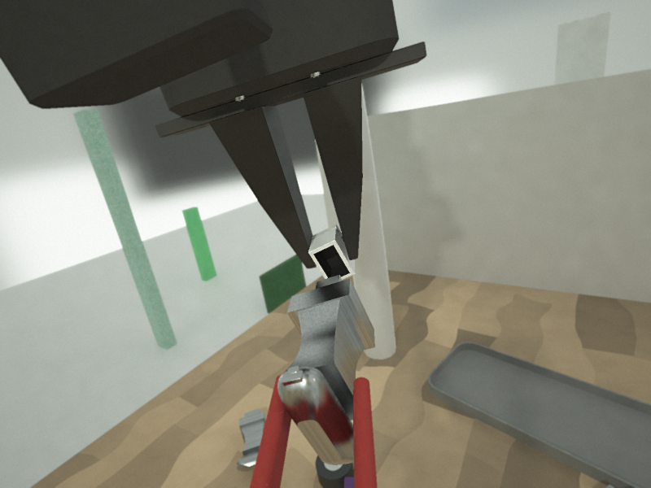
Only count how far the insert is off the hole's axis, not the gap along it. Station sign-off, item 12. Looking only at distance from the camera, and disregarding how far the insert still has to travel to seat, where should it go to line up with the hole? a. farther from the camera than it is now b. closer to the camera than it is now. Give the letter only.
b
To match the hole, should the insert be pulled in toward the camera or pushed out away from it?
Pulled in
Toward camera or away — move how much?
4.0 mm toward the camera.
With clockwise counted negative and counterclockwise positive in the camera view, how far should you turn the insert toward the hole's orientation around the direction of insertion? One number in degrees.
+5°
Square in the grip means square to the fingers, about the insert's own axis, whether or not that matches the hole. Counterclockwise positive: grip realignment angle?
-22°
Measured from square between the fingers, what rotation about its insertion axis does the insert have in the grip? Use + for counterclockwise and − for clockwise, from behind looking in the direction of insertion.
22°
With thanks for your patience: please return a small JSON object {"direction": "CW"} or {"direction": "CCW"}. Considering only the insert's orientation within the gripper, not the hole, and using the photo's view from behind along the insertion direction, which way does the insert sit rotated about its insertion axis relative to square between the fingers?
{"direction": "CCW"}
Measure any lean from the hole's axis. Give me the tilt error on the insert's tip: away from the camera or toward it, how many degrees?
Toward the camera, 4°
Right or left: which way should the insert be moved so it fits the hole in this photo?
left
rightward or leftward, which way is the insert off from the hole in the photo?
rightward
